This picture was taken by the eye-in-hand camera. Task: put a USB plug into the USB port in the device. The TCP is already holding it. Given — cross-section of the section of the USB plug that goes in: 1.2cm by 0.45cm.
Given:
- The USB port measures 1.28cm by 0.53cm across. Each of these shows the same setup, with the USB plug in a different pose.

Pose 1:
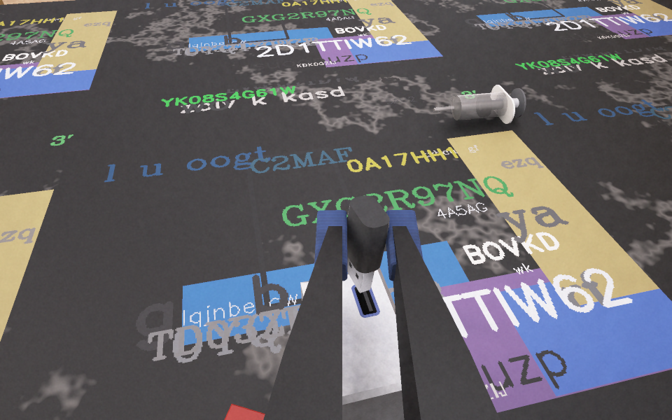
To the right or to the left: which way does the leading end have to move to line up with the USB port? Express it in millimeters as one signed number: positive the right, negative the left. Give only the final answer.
+3.4

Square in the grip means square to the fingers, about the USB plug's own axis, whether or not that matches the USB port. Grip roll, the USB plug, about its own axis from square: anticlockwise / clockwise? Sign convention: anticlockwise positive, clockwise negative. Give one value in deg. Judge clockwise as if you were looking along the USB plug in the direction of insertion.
+25

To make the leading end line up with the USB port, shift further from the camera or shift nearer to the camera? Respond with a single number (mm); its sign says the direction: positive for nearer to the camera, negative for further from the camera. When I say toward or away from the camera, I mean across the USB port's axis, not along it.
+0.7
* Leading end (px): (357, 278)
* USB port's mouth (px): (365, 299)
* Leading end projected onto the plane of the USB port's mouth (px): (356, 297)

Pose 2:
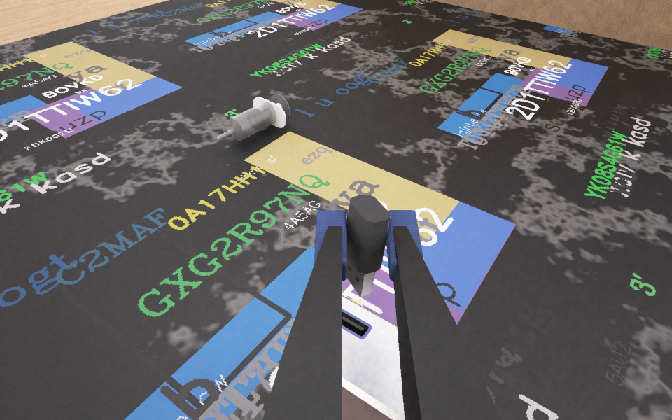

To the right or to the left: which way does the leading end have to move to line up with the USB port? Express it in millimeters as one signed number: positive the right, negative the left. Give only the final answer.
-0.9

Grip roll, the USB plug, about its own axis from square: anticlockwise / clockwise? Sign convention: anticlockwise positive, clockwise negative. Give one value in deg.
+27

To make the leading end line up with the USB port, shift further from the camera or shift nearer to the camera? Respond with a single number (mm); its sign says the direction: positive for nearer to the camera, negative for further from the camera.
+1.6
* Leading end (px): (357, 284)
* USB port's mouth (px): (351, 323)
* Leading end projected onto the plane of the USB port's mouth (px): (354, 320)

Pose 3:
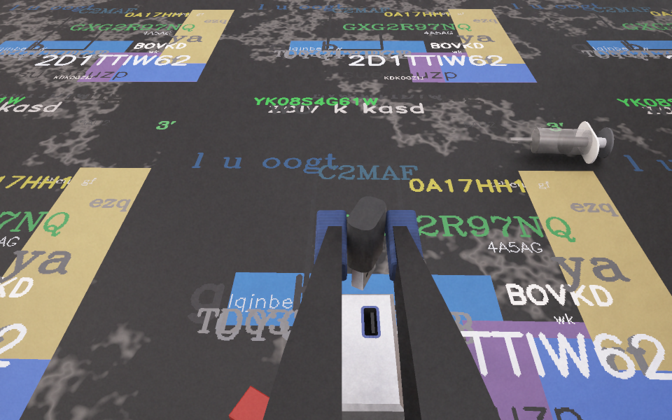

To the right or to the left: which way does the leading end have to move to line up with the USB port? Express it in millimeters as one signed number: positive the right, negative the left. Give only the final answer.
+3.7

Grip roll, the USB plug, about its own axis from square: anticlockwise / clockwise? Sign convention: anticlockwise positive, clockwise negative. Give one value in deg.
-26

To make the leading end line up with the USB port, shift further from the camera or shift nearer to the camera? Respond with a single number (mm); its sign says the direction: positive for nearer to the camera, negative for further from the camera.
0.0
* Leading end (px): (363, 276)
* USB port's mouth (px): (370, 321)
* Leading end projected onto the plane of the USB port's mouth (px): (361, 320)

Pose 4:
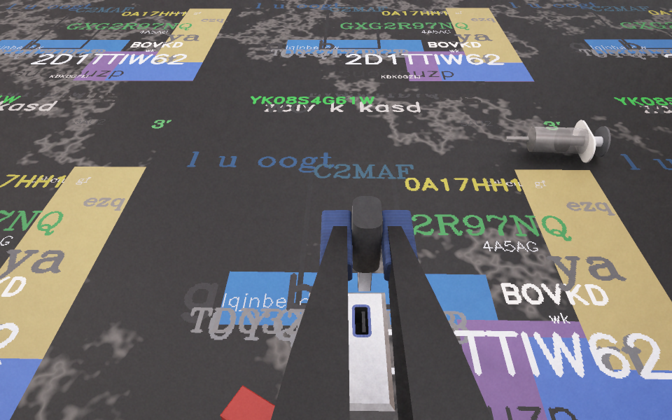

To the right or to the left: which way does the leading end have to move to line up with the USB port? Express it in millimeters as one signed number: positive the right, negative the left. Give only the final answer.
0.0

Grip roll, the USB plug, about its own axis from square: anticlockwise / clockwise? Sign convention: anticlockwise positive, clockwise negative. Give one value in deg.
0

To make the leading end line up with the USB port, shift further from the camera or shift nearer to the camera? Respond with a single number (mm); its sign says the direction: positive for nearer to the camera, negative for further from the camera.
0.0
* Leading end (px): (363, 278)
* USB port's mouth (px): (361, 320)
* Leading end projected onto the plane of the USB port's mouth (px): (361, 320)

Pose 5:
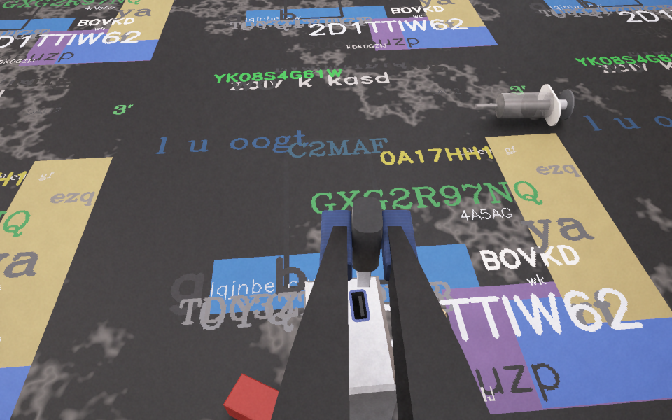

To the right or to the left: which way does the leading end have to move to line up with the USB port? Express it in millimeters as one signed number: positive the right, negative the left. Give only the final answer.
-0.5

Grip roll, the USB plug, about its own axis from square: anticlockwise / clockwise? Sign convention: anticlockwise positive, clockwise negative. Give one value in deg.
0

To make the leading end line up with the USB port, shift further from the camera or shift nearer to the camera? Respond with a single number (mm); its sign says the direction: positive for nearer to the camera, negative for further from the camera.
-2.7
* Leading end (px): (362, 273)
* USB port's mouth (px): (359, 305)
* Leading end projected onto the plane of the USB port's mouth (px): (360, 311)

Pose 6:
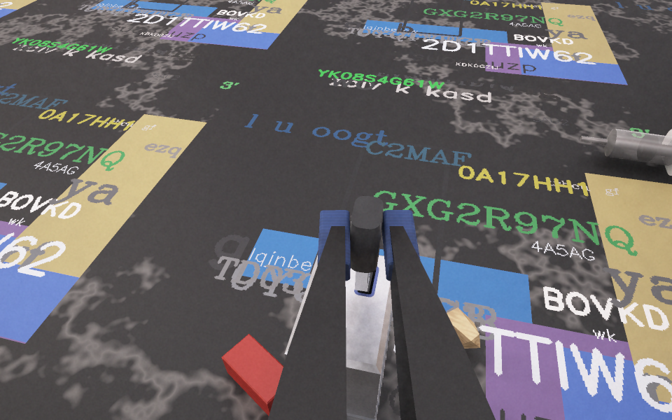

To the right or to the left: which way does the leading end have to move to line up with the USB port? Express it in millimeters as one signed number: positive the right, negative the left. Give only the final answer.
+1.4

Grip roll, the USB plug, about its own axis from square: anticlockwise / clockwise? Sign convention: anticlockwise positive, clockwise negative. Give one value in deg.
-10

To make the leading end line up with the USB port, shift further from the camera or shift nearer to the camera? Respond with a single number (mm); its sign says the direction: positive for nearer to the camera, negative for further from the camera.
-5.3
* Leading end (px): (363, 277)
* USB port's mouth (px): (367, 280)
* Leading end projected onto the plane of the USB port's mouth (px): (362, 291)

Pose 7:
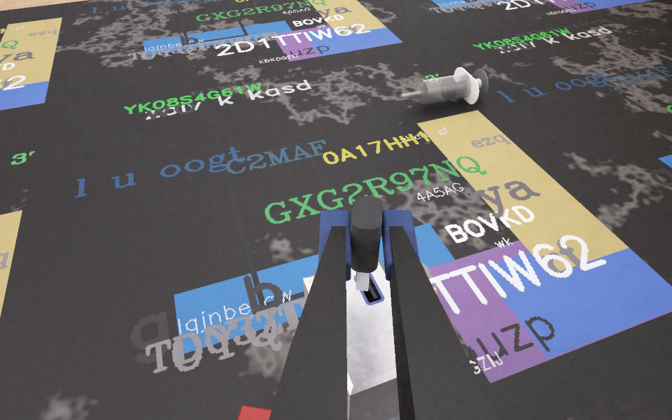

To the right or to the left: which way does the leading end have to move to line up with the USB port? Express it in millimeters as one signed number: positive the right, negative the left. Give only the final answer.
+2.3

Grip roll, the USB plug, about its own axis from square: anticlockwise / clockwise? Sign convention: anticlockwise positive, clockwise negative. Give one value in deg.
-7

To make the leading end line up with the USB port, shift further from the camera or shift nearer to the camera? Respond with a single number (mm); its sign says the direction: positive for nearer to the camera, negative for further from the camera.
-3.9
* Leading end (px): (363, 277)
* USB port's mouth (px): (368, 287)
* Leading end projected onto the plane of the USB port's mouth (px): (362, 295)
